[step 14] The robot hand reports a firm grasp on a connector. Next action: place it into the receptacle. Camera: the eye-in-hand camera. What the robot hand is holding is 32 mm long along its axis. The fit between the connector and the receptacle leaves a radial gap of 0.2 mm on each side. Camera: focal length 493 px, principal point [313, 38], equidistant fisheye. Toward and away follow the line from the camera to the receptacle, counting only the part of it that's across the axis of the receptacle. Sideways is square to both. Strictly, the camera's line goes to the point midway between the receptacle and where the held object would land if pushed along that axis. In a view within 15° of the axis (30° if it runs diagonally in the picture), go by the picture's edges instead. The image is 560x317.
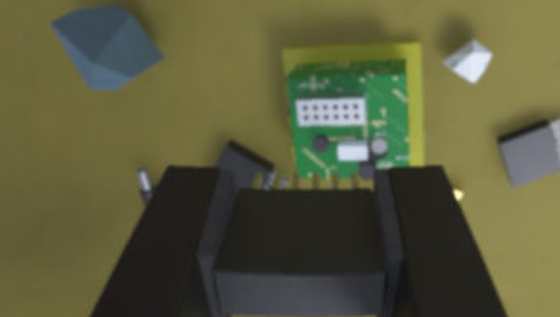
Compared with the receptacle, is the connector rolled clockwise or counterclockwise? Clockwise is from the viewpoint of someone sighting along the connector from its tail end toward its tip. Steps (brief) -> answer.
Across its tip, its midline runs from [259, 184] to [353, 184]
Matched to the receptacle, that would run from [259, 187] to [353, 181]
So it's rolled about 4° clockwise
Answer: Clockwise
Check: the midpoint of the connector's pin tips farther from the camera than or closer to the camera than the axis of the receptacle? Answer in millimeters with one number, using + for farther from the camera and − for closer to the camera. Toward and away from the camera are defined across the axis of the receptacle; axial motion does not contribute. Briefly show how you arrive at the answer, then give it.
Tip at [306, 184], receptacle at [330, 112]
Gap along the axis ≈ 77.6 mm
Pushed straight in, it lands at [352, 73]
Its miss has a component of 44.4 px closer to the camera
Scale that way ≈ 2.8 px/mm
Offset = 44.4 / 2.8 = 15.9 mm
Answer: -15.9
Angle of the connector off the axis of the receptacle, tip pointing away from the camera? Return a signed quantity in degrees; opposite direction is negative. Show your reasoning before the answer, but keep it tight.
If it were straight, the connector would be seen about 31° from end-on
It's seen about 28° from end-on
Its tail end leans 31 - 28 = 3° closer to the camera, so its tip points farther from the camera
Answer: 3
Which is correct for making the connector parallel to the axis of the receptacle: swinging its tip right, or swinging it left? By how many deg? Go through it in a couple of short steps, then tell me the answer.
Tip at [306, 184]
30 mm back along its center line: [300, 289]
If it were straight, that would be at [262, 287]
The difference has a component of 34.8 px right
At about 7.55 px/mm, that's 34.8 / 7.55 = 4.6 mm
Its tail end leans asin(4.6 / 30) = 9° that way, so its tip points left
Answer: Right, 9°
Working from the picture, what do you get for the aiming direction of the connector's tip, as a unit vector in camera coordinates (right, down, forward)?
[0.01, -0.20, 0.98]
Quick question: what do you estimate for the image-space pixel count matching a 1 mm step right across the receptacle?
2.9
